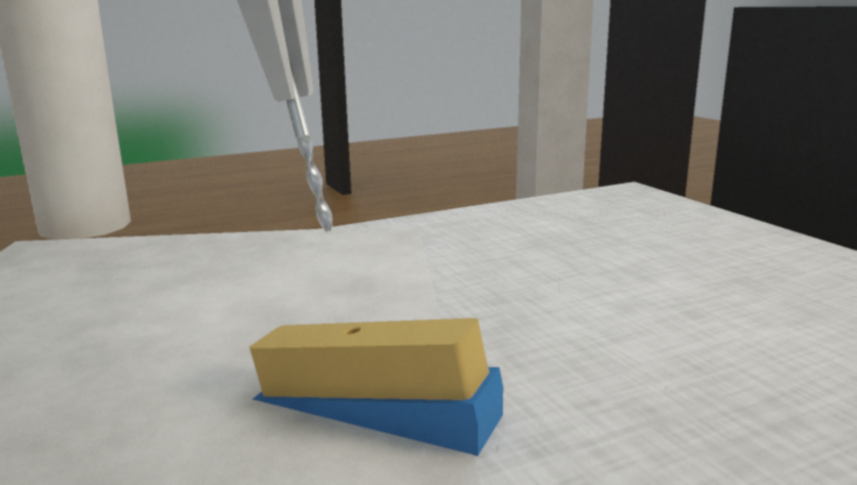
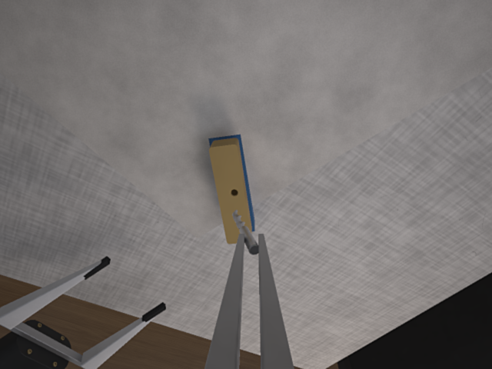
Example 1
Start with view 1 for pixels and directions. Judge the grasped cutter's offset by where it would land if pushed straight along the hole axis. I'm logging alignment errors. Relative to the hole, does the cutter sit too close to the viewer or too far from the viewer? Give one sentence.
It sits too far from the viewer.
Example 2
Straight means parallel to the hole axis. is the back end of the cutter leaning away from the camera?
yes
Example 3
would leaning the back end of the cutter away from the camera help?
no
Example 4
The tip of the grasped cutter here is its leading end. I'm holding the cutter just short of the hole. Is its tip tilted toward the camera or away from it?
Toward the camera.
